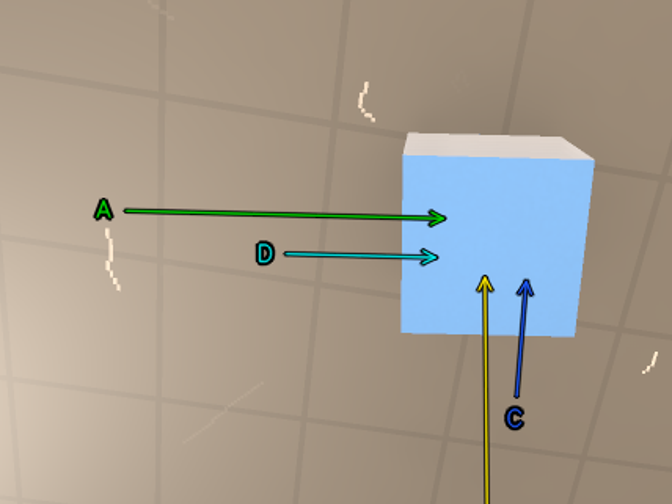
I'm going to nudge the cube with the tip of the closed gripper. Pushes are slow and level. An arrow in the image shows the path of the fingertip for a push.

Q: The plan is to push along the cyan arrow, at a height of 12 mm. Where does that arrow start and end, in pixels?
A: From (285, 253) to (435, 257)

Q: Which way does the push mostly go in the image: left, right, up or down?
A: right

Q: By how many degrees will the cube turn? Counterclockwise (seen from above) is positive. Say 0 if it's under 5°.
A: 21
